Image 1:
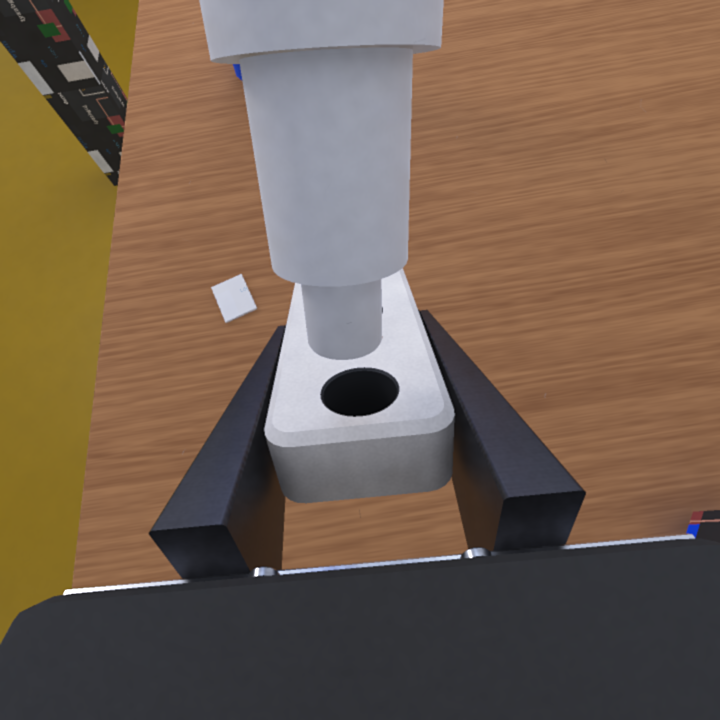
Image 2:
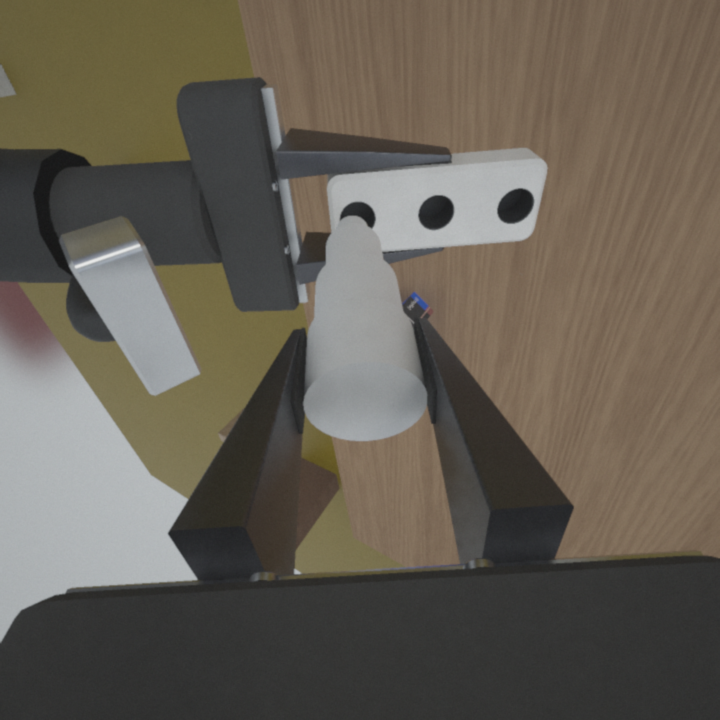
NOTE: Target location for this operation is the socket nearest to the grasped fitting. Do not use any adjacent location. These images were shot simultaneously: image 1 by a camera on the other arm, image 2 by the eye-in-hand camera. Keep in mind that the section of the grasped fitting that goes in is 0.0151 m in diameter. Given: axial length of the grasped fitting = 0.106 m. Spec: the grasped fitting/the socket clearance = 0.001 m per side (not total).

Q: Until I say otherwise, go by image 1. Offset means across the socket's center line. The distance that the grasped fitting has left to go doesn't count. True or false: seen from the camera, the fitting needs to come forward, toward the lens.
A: False
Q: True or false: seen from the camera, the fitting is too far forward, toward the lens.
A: True
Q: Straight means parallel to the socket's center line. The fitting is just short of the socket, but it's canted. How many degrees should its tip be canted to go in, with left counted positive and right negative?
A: -3°
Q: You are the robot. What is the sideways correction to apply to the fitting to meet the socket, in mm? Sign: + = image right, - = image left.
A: +1.7 mm
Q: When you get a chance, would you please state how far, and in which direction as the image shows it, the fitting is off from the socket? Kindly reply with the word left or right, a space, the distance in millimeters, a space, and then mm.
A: left 1.7 mm
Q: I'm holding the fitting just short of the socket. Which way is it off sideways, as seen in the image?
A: Left.
